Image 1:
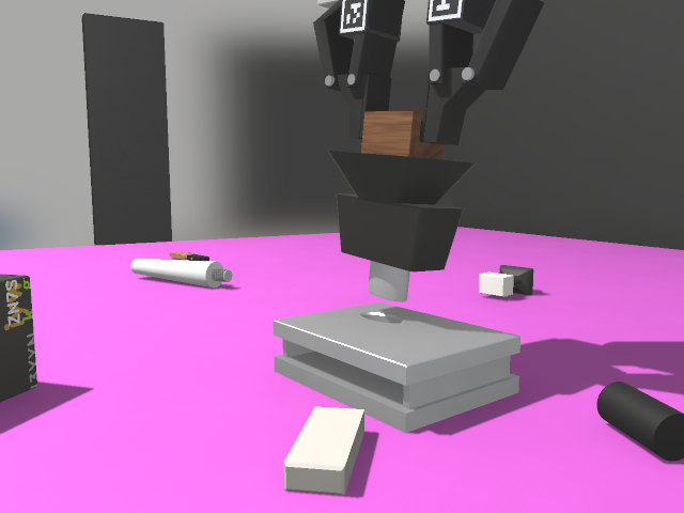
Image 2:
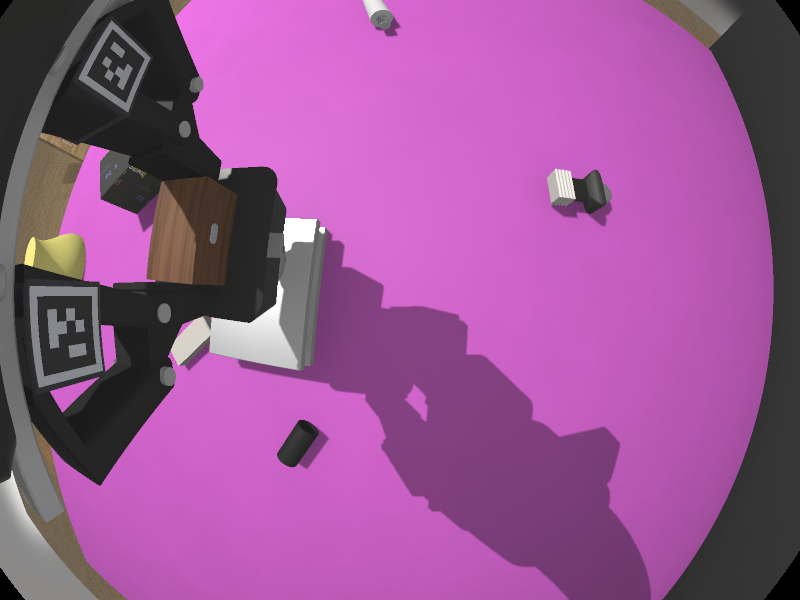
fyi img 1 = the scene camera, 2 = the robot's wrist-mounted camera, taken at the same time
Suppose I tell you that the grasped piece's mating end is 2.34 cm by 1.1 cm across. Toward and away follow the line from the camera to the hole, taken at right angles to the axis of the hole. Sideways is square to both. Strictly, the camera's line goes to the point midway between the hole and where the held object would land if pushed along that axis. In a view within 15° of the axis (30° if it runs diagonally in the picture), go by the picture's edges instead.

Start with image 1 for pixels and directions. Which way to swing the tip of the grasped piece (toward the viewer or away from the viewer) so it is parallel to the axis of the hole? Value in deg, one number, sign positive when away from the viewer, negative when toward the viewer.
-1
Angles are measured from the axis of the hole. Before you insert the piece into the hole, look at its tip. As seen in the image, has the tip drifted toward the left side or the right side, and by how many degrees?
The left side, 5 degrees
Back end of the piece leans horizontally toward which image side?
Right
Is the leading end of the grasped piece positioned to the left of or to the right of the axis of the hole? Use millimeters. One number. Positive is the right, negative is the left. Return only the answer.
2.2
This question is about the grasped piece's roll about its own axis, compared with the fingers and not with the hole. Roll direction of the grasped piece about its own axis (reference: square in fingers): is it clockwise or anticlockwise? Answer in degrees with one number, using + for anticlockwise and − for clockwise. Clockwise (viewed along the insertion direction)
-5
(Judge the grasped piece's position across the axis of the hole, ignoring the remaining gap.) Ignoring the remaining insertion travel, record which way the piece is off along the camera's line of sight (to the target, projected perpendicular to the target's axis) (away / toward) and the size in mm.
Away, 3.2 mm
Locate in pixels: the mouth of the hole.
(381, 317)
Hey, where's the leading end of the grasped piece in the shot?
(386, 296)
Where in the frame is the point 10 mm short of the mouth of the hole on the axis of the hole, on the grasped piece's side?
(381, 295)
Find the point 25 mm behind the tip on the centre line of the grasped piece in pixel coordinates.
(392, 241)
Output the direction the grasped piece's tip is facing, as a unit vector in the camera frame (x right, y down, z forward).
[-0.08, 0.98, 0.16]
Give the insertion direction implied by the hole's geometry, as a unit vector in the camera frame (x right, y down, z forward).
[0.00, 0.99, 0.13]
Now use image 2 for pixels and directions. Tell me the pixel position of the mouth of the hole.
(274, 262)
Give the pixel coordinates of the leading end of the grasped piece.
(274, 257)
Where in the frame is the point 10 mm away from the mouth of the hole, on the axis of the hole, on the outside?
(267, 258)
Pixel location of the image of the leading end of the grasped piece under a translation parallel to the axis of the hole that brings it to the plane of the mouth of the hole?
(281, 261)
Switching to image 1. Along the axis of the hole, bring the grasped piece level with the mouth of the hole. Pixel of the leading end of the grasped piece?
(386, 315)
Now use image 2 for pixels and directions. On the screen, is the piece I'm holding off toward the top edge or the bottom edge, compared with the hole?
top
